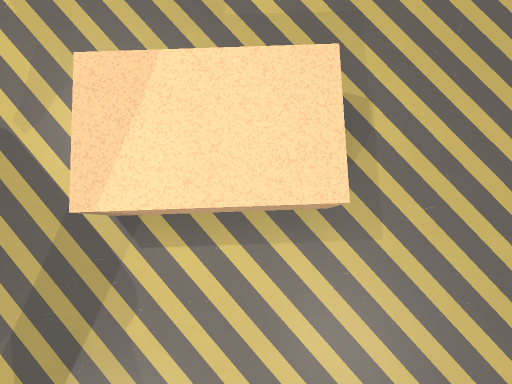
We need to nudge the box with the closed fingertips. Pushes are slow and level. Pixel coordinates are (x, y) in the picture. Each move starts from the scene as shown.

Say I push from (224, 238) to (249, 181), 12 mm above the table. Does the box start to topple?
No

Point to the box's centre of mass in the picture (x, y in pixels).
(214, 139)

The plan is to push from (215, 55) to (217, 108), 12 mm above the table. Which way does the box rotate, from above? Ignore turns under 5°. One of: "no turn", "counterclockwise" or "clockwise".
no turn

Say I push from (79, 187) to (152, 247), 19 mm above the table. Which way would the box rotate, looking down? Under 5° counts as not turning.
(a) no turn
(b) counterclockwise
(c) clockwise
b

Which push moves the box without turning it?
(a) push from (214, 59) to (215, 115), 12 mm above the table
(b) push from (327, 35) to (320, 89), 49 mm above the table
(a)

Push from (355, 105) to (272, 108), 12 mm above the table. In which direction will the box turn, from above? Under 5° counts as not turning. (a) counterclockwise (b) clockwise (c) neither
a

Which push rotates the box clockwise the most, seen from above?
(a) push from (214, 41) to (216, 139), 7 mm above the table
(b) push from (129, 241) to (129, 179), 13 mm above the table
(b)
